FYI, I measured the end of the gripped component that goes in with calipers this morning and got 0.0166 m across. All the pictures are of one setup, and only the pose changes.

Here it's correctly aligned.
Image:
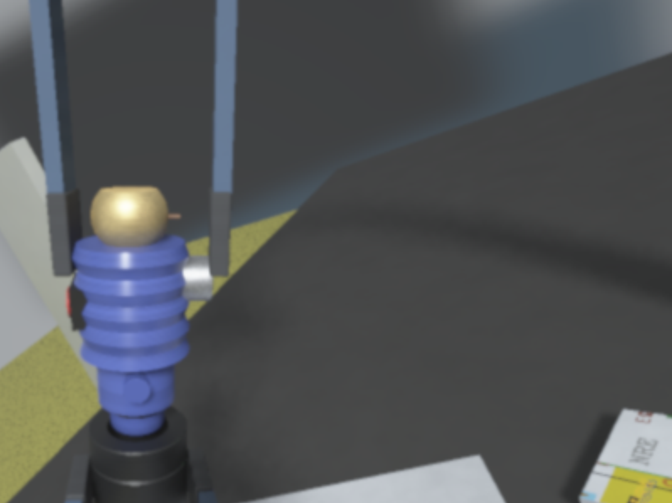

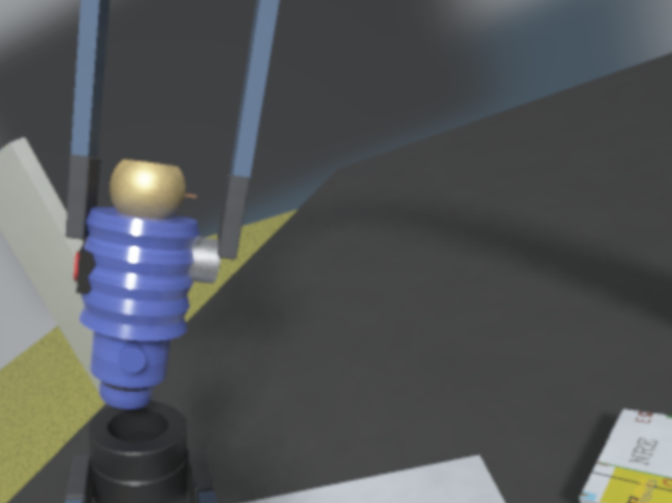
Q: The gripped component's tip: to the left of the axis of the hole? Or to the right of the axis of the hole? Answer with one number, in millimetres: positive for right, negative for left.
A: -3.5
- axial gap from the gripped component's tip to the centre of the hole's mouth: 8.3 mm

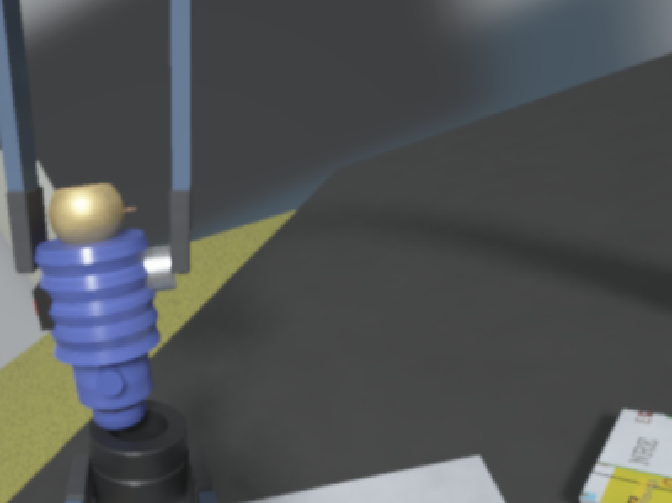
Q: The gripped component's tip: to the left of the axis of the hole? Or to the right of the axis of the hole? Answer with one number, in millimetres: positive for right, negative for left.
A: -5.5
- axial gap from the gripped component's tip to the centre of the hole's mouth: 1.9 mm

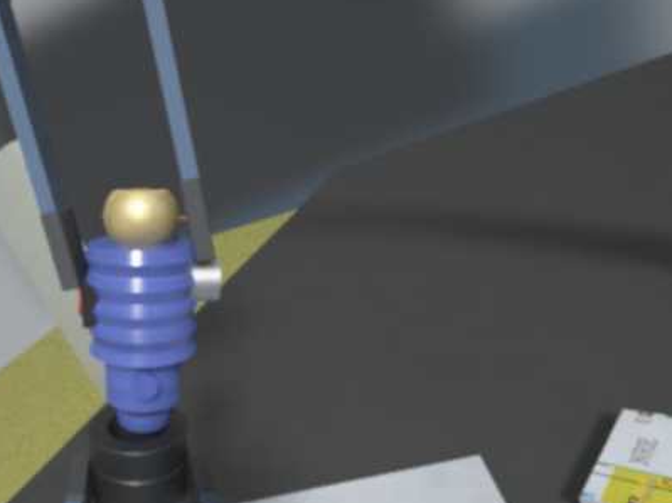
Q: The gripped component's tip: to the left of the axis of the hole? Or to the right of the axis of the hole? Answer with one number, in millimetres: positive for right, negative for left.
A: 2.0
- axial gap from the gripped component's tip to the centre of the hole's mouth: 0.4 mm

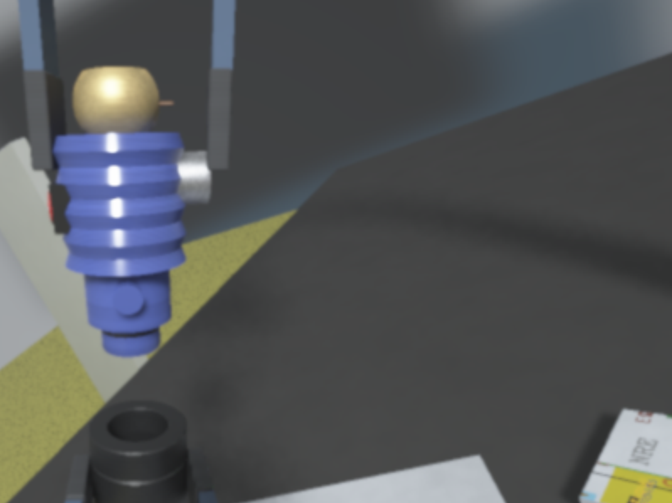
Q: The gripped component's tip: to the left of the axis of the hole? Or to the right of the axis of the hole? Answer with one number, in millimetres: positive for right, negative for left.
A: -0.9
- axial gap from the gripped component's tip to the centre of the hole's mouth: 28.8 mm

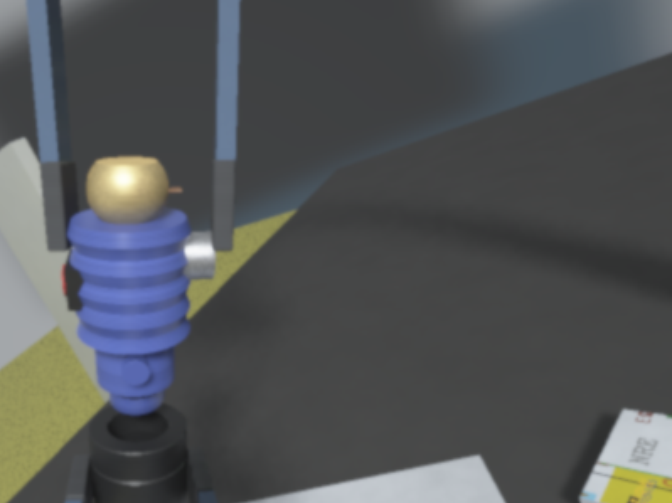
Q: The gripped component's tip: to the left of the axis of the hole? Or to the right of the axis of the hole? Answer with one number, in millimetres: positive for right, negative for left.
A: 0.0
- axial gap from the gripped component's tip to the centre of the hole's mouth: 8.9 mm

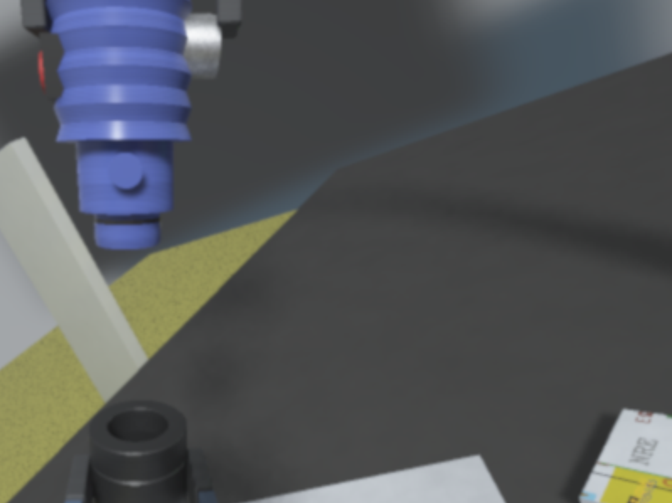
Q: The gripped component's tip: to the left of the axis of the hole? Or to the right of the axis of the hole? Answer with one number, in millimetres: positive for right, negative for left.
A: -0.6
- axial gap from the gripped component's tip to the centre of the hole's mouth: 58.8 mm

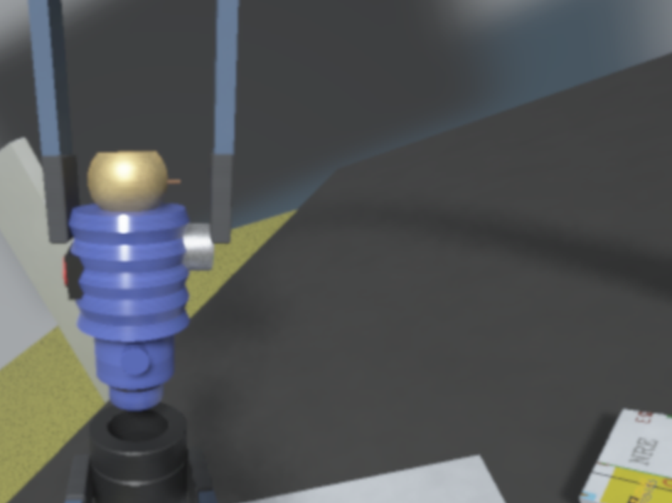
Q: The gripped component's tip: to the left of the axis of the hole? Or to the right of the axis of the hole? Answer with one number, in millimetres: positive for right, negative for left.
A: -0.1
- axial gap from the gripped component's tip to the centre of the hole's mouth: 10.4 mm
